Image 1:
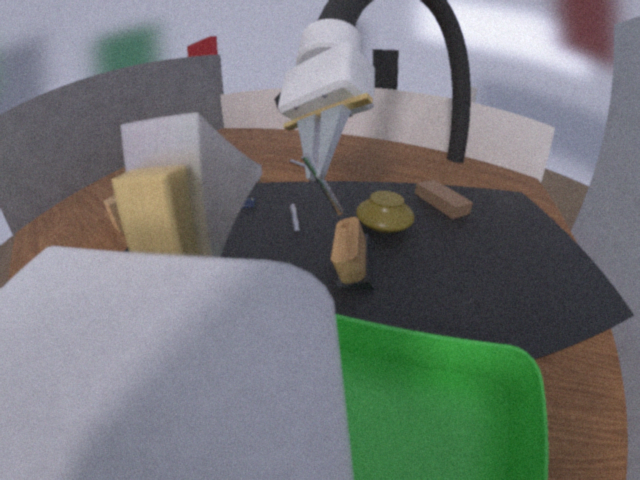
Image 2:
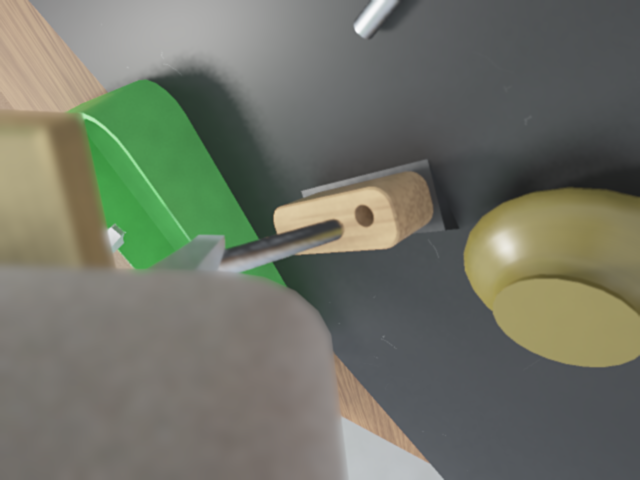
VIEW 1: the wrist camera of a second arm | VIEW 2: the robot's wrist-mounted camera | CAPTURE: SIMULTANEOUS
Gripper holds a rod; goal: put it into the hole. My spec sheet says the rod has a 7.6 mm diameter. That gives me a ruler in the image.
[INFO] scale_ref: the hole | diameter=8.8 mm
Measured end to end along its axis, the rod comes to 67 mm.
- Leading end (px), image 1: (340, 214)
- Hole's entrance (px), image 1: (345, 225)
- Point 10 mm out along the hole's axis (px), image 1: (341, 216)
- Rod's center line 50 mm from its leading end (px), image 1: (314, 171)
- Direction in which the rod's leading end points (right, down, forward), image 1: [0.48, 0.67, 0.57]
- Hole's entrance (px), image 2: (364, 216)
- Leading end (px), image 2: (341, 227)
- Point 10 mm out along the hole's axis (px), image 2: (347, 224)
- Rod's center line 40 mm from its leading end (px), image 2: (236, 259)
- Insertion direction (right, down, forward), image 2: [0.68, -0.34, 0.65]
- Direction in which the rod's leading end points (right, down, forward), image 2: [0.79, -0.25, 0.56]
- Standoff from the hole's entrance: 13.0 mm
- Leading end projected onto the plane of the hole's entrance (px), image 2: (363, 215)
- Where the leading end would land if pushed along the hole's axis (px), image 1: (345, 225)
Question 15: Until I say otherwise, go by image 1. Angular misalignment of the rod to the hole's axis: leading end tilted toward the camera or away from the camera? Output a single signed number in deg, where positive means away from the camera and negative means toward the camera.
6
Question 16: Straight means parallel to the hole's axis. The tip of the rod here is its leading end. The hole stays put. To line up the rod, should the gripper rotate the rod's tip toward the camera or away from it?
Rotate the tip 6° toward the camera.
